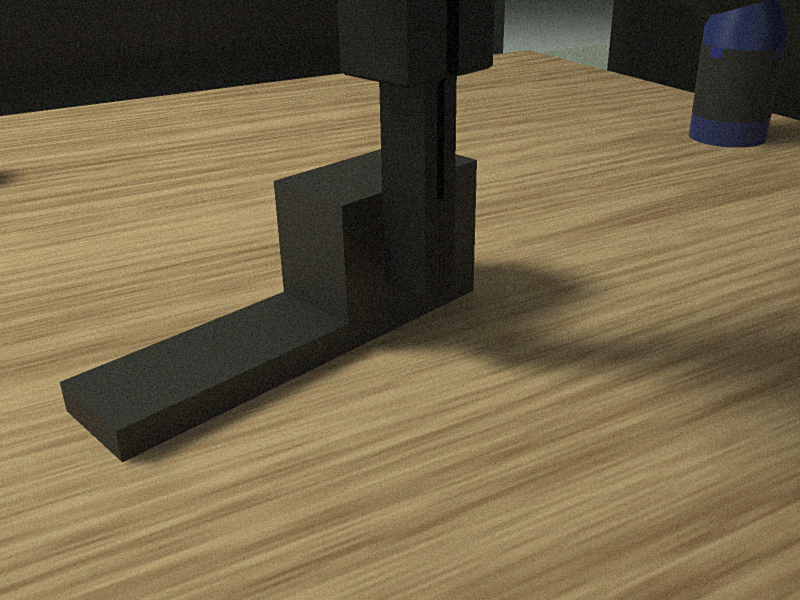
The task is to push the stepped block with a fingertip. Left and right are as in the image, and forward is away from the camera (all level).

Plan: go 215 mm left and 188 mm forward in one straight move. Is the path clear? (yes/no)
no
